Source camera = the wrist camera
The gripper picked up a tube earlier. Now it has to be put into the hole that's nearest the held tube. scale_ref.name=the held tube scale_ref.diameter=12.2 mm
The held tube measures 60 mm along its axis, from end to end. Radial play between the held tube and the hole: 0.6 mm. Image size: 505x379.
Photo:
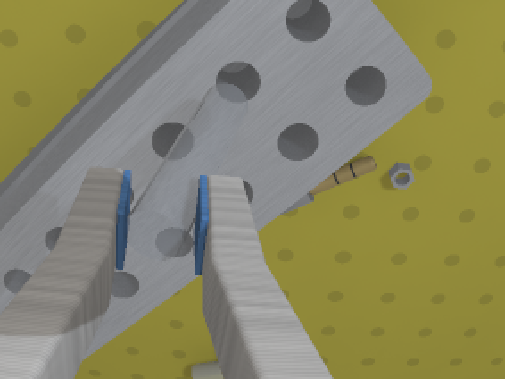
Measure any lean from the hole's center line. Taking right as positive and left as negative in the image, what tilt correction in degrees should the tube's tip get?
-17.1°
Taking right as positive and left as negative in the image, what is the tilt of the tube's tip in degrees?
17.1°
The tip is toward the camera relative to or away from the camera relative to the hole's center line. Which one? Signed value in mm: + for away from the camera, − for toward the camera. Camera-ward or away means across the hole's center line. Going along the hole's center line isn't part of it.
-2
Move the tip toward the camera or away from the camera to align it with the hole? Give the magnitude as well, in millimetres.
Away, 2 mm
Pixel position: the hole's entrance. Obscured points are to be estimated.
(238, 82)
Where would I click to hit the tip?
(227, 101)
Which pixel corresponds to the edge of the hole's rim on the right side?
(260, 78)
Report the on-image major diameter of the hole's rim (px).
45 px
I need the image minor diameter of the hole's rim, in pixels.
41 px
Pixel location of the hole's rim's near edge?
(234, 61)
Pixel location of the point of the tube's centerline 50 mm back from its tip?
(169, 206)
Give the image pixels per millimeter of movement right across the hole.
3.3
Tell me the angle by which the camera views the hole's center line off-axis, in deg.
21.7°
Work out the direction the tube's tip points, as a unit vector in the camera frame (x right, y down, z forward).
[0.35, -0.59, 0.73]
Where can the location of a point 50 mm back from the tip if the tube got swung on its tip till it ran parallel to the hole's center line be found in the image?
(241, 202)
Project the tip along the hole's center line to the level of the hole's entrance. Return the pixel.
(223, 79)
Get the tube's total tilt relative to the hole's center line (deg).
17.1°
